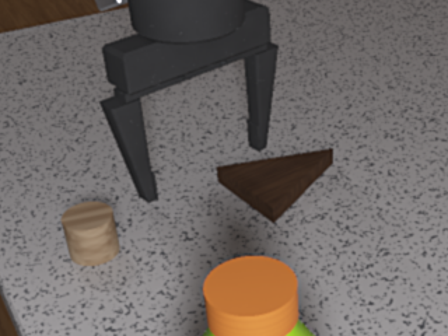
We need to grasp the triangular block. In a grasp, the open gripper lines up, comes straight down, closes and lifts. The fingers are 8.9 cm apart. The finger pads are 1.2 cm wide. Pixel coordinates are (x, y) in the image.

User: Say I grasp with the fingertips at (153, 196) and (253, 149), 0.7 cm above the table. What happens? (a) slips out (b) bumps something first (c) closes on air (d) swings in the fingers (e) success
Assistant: c
